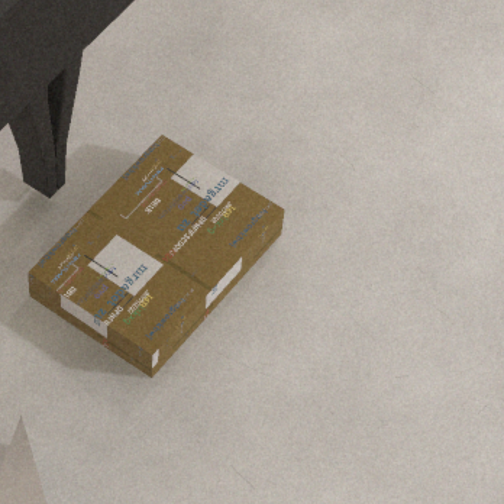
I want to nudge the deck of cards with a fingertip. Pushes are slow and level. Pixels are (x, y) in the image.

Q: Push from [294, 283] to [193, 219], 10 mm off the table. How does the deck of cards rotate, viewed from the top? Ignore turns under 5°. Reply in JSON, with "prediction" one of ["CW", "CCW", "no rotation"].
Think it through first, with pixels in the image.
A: In the image, it goes mostly left.
The center of mass is at [156, 252].
The push's line passes above the center of mass.
Pushing left, above the center of mass, turns it counterclockwise.
Answer: {"prediction": "CCW"}
